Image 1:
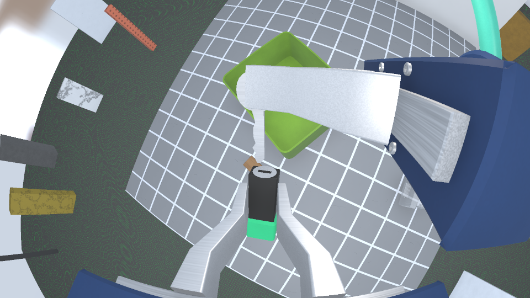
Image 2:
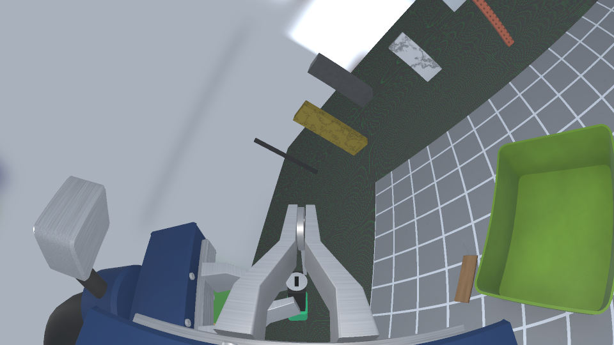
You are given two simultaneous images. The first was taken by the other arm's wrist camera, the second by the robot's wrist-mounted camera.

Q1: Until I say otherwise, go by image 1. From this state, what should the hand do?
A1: Tilt the held key's tail end 3° to the right and 3° further from the camera, pivoting on its leading end. Turn it 3° anticlockwise, as seen from its tail end. Shift the held key 3 mm to the right and 6 mm nearer to the camera. Then guide it straight in.
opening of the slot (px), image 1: (264,171)
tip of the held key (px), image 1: (259,162)
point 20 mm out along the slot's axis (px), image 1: (266,134)
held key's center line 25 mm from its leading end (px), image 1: (257,116)
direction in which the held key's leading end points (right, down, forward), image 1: [0.02, 0.90, 0.45]
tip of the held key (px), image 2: (305,273)
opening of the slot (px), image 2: (296,281)
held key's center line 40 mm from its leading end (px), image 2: (301,225)
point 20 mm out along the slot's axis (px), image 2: (295,262)
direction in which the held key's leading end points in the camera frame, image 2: [0.05, 0.83, 0.55]
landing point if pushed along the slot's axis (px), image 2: (305,275)
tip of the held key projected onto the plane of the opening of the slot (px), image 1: (259,166)
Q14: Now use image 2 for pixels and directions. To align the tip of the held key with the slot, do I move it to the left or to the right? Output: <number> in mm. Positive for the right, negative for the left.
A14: -5
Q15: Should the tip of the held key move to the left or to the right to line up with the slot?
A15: left
